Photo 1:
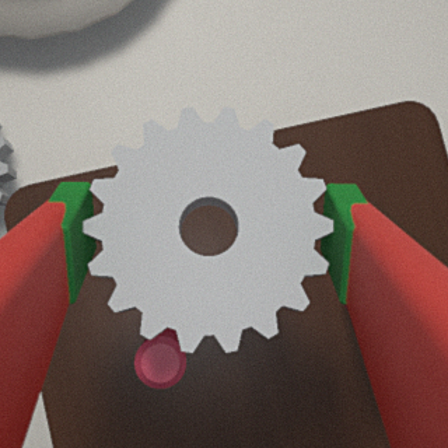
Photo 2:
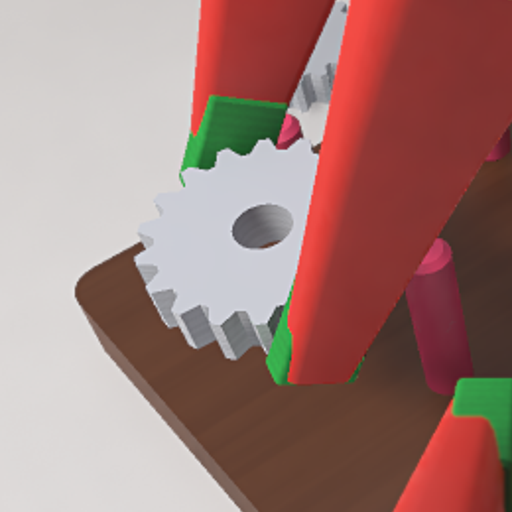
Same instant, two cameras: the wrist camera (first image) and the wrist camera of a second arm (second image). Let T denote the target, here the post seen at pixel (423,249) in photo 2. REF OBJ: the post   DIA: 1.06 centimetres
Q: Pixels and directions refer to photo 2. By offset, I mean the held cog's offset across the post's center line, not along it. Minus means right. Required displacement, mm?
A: -27.8 mm
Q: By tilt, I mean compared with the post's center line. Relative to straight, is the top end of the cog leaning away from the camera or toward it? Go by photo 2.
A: It leans 3 degrees toward the camera.
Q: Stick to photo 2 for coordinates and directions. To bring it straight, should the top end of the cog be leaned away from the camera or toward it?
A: Lean it 3 degrees away from the camera.
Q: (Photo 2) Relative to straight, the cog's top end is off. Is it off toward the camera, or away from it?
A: toward
